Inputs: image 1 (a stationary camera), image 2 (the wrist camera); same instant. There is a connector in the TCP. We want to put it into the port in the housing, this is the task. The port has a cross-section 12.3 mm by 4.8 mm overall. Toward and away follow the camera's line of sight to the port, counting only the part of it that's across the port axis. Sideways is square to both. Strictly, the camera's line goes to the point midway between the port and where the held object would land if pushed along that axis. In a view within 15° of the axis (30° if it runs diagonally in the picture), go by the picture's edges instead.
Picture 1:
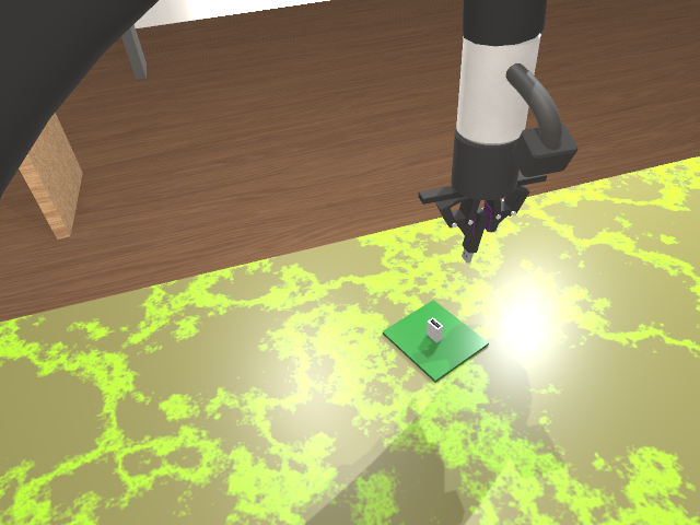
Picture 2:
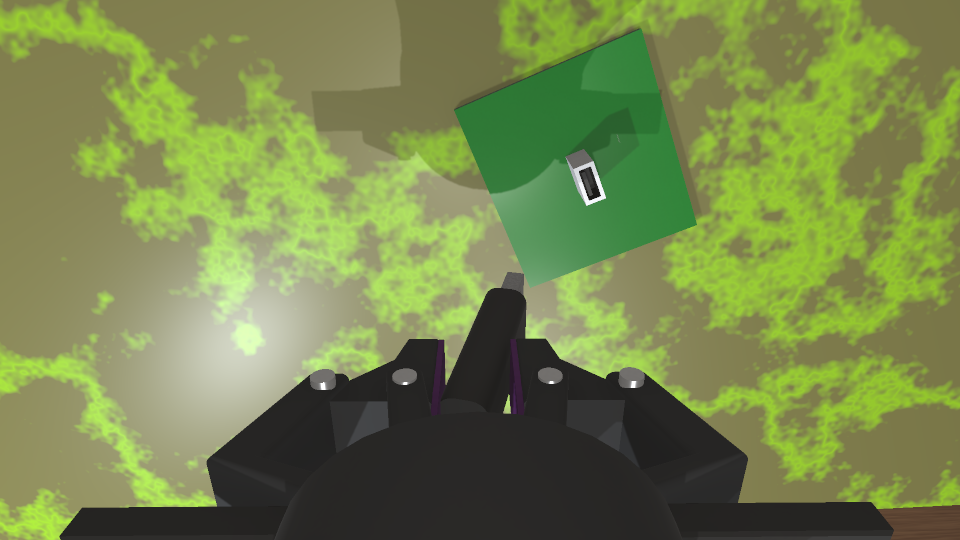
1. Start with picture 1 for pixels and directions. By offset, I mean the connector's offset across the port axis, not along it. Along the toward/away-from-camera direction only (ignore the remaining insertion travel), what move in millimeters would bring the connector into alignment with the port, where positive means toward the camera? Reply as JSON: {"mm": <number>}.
{"mm": 22.8}
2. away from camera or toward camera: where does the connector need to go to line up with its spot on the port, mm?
toward camera, 22.8 mm
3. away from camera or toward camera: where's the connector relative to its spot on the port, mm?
away from camera, 22.8 mm
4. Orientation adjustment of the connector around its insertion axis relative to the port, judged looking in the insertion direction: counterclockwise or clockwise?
counterclockwise
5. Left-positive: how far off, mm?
-24.3 mm
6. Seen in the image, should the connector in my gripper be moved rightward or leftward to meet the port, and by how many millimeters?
Leftward, 24.3 mm
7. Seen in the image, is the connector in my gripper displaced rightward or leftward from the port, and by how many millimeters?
Rightward, 24.3 mm
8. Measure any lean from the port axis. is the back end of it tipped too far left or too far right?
right
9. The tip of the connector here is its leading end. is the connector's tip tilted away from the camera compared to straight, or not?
no
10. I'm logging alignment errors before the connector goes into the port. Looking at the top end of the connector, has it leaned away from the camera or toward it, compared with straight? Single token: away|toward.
away
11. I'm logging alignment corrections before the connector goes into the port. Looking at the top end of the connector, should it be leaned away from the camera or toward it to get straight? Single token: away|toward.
toward
